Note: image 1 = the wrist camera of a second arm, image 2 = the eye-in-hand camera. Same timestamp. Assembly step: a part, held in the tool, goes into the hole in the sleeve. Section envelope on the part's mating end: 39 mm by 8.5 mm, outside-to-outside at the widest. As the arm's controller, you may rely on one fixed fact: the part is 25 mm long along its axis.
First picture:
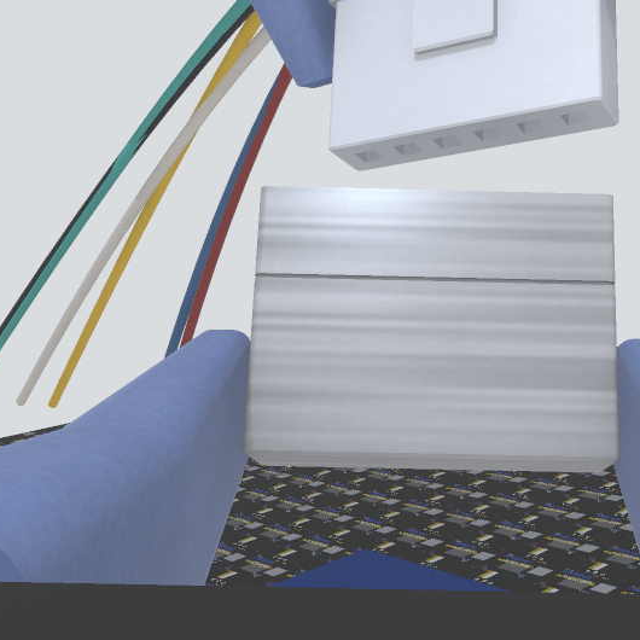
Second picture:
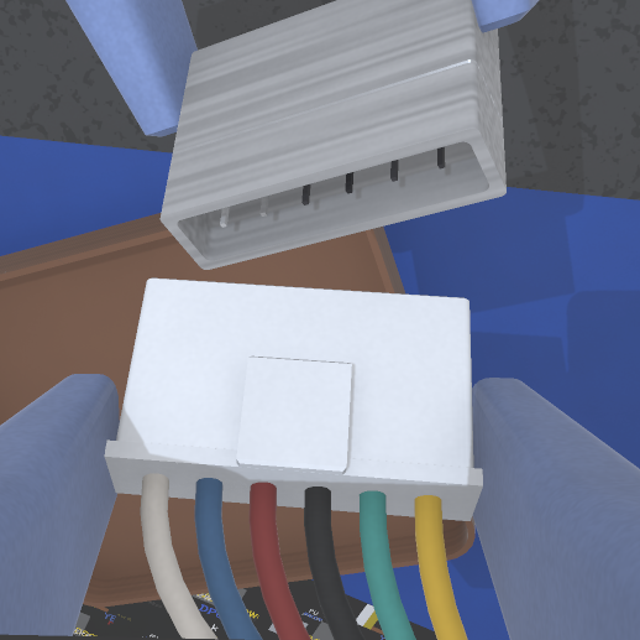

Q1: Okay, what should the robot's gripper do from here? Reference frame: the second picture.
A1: Turn the part 26° counterclockwise, as seen from its tail end. Shift the part 1.5 mm right and 5.6 mm to the near side. Then slide it straight in.
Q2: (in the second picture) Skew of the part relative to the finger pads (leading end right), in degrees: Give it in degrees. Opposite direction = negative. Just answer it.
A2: 4
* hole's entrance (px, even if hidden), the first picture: [437, 208]
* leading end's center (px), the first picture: [468, 138]
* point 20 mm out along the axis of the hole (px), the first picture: [440, 64]
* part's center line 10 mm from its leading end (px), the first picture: [469, 70]
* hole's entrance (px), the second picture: [326, 206]
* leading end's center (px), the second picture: [305, 306]
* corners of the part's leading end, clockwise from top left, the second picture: [146, 276], [470, 296], [460, 336], [153, 316]
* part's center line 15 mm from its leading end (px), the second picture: [297, 412]
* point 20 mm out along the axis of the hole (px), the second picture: [316, 338]
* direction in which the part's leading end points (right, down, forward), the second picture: [0.10, -0.82, 0.56]
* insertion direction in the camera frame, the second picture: [0.10, -0.82, 0.56]
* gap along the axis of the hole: 11.6 mm
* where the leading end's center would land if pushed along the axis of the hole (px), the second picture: [311, 234]
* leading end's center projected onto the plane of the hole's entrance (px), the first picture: [467, 220]
